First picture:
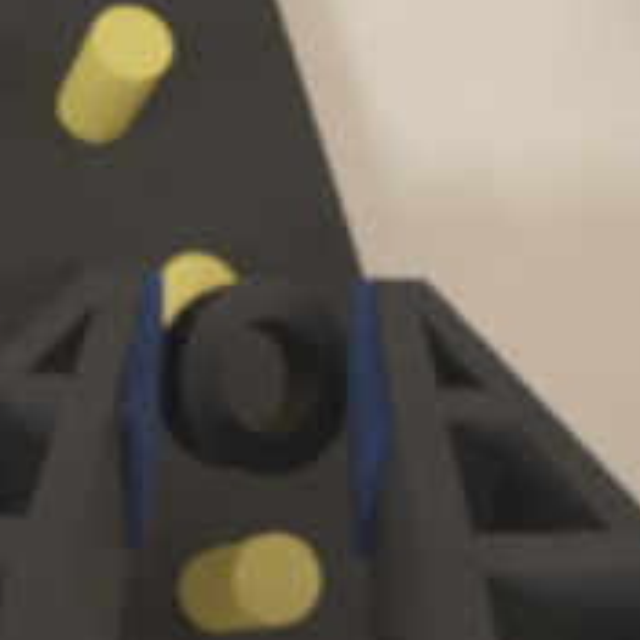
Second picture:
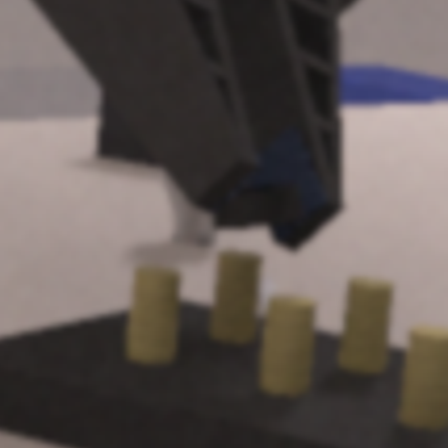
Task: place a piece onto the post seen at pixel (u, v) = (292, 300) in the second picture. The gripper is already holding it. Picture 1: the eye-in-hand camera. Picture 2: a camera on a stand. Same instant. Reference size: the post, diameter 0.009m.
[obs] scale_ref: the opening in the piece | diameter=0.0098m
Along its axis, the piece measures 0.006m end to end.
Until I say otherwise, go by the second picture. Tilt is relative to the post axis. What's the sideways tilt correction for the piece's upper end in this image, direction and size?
Right, 14°
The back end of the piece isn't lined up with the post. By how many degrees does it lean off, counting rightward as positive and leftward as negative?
-14°
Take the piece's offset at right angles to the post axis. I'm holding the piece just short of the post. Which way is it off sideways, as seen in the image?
Left.
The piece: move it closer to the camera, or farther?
Closer
